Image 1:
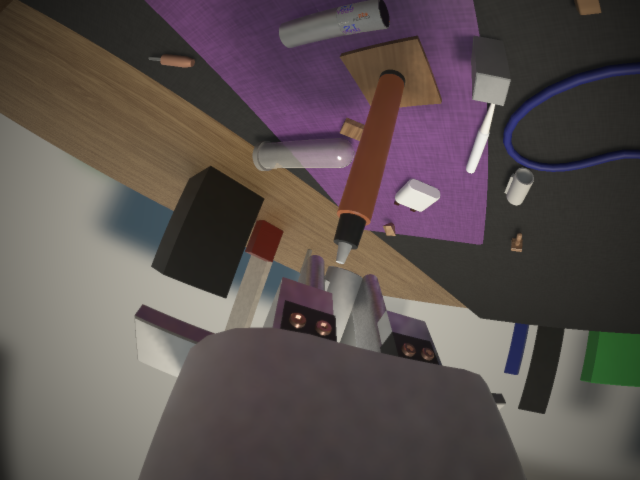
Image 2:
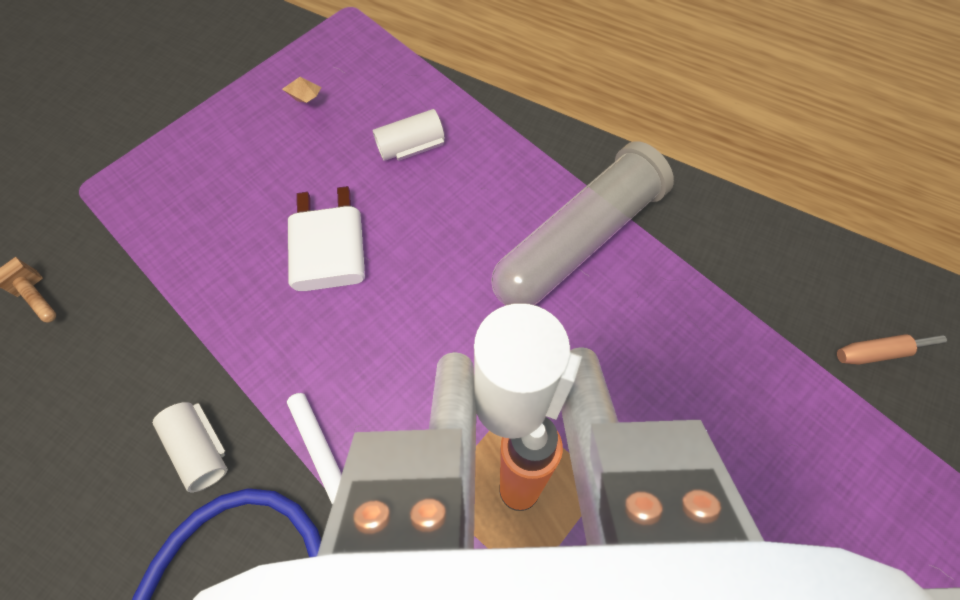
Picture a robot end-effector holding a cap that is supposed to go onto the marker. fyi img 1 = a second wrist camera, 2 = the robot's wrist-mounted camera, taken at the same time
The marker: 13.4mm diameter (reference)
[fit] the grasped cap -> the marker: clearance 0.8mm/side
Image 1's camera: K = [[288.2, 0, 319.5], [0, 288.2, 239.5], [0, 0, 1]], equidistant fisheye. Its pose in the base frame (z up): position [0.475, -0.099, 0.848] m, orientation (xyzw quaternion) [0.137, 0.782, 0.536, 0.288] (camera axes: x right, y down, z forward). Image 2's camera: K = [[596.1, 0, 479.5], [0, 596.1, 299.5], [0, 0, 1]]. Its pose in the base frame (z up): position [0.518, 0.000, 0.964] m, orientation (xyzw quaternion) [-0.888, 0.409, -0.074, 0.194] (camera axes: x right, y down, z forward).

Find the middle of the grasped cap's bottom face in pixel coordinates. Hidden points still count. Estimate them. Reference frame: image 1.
(345, 272)
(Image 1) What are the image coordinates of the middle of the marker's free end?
(339, 262)
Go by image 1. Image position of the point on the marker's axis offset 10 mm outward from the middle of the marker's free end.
(333, 282)
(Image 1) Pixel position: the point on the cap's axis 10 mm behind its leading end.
(338, 291)
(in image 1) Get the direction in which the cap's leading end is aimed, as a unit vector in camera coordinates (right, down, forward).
[0.35, -0.91, 0.23]
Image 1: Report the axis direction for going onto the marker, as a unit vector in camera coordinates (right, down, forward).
[0.30, -0.92, 0.26]
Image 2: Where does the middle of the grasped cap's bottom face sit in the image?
(511, 401)
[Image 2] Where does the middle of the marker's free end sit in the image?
(536, 429)
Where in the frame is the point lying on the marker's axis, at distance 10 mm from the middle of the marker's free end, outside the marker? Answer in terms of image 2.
(539, 420)
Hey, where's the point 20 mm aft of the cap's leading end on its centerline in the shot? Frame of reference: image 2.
(516, 374)
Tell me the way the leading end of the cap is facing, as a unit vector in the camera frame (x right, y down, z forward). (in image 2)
[-0.01, 0.44, 0.90]
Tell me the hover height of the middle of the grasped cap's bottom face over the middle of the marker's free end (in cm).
0.23
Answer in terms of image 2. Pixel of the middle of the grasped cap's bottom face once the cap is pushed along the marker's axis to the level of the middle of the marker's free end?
(511, 404)
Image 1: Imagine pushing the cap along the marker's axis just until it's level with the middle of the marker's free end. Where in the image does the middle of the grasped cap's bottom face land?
(346, 268)
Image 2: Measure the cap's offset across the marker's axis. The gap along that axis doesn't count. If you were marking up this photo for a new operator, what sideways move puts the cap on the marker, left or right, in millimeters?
Right, 6.0 mm
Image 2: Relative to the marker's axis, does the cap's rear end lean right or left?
Right
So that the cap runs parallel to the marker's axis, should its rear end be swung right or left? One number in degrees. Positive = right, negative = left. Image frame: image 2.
-2
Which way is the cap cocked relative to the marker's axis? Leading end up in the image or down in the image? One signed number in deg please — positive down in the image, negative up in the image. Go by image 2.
+2
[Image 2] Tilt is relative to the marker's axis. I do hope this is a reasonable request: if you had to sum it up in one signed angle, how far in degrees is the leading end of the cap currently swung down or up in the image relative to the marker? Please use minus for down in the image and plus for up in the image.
-2°
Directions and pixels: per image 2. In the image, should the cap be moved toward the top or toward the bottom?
Bottom
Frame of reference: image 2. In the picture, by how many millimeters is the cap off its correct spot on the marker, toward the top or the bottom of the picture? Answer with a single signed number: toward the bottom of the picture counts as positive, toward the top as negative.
-6.2 mm
